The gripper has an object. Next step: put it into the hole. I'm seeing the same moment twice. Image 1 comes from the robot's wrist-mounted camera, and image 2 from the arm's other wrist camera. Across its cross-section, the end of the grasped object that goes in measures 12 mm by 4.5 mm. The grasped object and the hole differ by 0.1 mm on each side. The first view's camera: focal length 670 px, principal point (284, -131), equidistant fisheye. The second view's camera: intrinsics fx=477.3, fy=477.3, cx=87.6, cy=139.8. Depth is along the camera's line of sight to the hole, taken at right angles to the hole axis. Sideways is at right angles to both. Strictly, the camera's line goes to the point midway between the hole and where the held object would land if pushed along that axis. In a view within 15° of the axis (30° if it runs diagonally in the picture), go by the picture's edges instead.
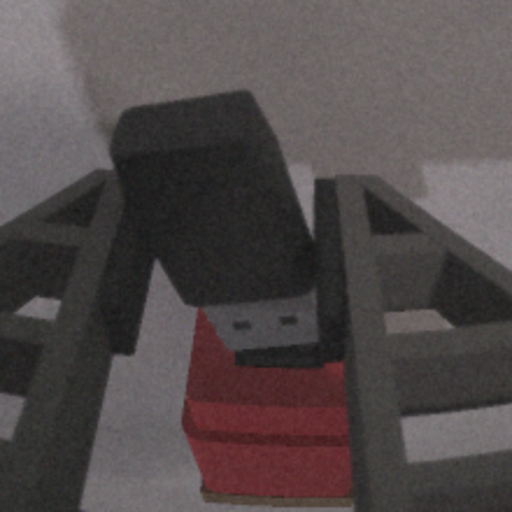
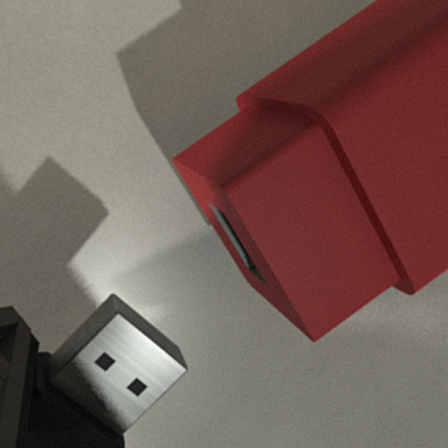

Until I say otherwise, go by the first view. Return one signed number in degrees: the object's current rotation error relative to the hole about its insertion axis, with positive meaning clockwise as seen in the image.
-2

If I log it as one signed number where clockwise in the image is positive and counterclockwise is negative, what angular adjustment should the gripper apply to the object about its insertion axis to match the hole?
2°

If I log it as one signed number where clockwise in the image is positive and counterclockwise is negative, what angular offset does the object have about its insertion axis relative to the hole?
-2°

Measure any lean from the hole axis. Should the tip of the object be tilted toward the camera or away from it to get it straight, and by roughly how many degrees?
Away from the camera, 6°

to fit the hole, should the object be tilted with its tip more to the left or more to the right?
left

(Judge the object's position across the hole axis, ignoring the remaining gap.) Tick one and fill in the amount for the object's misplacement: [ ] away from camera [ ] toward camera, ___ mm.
Toward camera, 4.2 mm

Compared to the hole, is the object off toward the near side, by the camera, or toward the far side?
Toward the near side, 4.2 mm.
